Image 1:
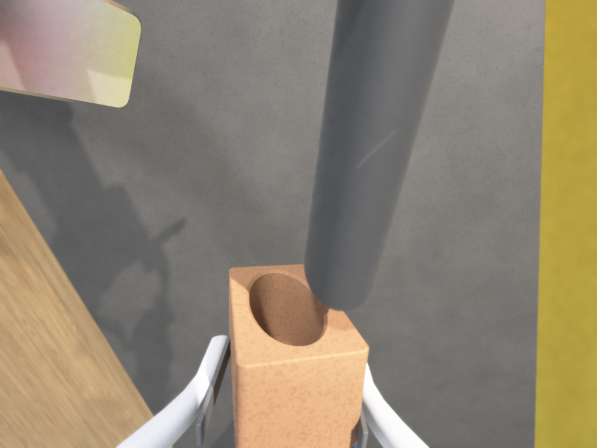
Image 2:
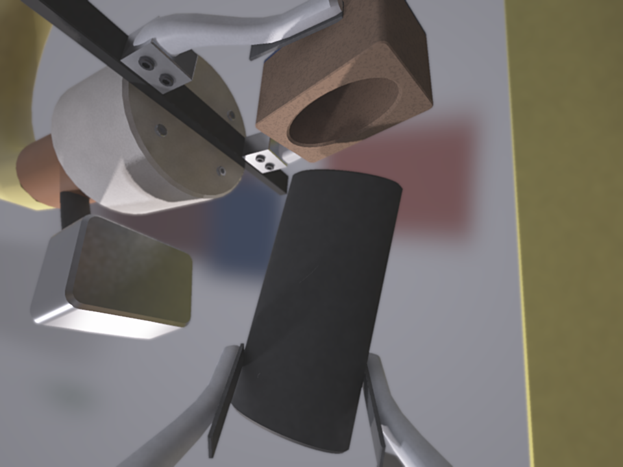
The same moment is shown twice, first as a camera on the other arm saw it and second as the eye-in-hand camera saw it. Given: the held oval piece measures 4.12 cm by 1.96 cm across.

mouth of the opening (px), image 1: (284, 299)
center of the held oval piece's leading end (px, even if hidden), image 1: (340, 260)
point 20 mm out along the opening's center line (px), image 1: (287, 235)
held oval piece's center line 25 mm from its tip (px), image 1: (357, 173)
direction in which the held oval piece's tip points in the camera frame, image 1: [-0.10, 0.87, 0.49]
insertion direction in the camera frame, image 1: [-0.05, 0.96, 0.26]
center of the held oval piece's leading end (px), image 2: (344, 180)
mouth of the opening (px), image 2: (338, 117)
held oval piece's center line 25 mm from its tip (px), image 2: (328, 247)
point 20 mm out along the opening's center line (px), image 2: (337, 170)
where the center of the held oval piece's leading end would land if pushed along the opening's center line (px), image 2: (345, 145)
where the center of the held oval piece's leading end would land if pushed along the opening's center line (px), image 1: (335, 308)
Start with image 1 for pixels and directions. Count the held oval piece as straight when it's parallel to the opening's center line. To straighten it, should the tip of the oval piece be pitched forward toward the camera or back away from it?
The tip should be pitched forward toward the camera.
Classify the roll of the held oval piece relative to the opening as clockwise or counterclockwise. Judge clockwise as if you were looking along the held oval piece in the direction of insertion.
clockwise
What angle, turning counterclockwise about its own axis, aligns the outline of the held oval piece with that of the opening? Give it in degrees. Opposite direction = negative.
22
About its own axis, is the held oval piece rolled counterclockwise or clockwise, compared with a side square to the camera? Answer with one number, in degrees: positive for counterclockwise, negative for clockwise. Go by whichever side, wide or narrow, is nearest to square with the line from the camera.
4
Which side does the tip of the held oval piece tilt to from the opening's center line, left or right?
left
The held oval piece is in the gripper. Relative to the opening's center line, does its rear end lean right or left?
right
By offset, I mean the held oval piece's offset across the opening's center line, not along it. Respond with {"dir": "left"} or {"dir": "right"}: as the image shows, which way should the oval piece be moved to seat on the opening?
{"dir": "left"}
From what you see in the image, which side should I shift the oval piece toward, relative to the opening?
The left
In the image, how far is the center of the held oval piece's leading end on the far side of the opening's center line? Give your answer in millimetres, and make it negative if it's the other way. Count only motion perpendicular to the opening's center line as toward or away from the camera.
-2.7
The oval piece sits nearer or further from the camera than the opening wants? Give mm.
Nearer, 2.7 mm.
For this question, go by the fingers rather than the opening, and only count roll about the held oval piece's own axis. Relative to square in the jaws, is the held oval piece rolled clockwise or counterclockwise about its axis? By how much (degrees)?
counterclockwise, 23°
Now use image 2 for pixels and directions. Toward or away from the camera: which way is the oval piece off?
Away from the camera
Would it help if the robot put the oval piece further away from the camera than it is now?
No
